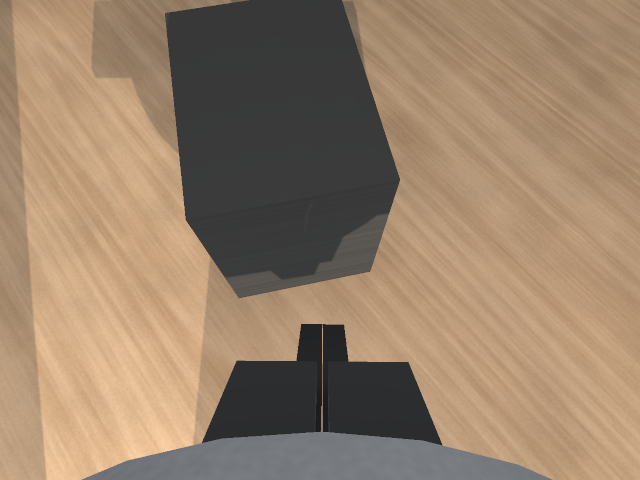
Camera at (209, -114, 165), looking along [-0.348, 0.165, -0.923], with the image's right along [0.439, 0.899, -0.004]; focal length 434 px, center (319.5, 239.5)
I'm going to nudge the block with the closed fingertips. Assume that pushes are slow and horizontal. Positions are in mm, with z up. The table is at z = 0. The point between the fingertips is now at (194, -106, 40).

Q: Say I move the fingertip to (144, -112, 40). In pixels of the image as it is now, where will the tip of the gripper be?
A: (239, 219)

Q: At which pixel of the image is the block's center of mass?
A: (282, 160)

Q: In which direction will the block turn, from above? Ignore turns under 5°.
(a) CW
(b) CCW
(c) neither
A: a

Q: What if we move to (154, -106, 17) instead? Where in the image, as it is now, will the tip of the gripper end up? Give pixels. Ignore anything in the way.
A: (274, 263)

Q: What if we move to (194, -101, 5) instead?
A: (334, 362)

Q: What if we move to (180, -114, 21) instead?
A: (283, 334)

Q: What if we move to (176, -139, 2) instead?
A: (219, 365)

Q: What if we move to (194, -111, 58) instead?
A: (304, 352)

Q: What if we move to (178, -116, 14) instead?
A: (278, 336)

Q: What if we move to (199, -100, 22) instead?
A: (347, 369)

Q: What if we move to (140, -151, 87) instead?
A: (14, 179)
